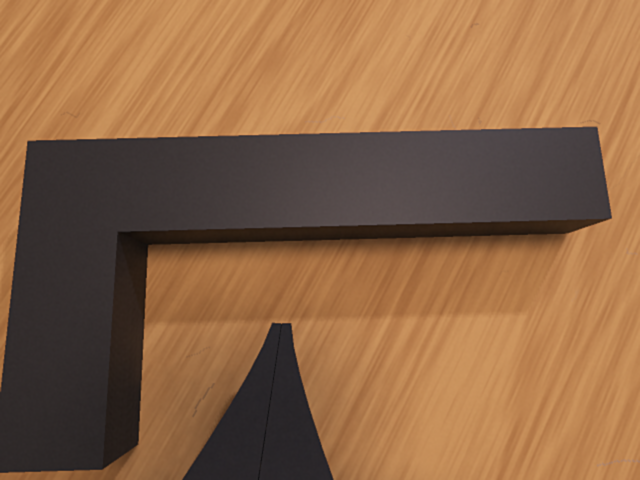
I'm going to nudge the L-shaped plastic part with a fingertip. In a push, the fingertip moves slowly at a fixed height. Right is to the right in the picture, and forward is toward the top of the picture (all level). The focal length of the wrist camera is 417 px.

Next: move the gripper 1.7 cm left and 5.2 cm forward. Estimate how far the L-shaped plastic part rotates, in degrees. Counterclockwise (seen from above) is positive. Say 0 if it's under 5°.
0

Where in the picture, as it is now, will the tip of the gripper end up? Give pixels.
[228, 161]

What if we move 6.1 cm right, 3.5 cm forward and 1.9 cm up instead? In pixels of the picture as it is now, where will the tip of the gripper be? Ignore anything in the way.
[523, 197]

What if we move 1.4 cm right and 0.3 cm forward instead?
[334, 327]

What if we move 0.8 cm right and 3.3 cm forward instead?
[311, 221]

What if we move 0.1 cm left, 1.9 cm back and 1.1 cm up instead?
[273, 419]

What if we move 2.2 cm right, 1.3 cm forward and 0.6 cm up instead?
[361, 290]

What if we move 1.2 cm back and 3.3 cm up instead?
[267, 407]
